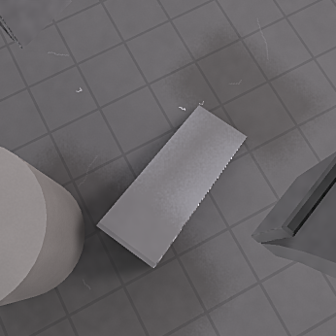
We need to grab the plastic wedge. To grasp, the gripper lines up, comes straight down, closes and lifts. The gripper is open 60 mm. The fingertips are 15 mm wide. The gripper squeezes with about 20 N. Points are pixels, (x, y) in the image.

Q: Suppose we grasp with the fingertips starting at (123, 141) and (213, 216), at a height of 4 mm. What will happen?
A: It's held firmly, and lifts cleanly.
